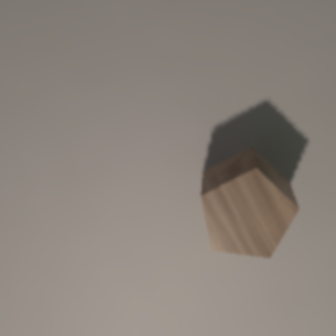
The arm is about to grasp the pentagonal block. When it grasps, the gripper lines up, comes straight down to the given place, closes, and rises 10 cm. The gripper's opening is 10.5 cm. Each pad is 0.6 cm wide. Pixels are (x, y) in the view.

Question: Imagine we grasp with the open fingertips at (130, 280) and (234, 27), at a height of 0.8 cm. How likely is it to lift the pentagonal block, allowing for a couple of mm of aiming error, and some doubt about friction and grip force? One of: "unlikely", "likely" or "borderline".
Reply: unlikely
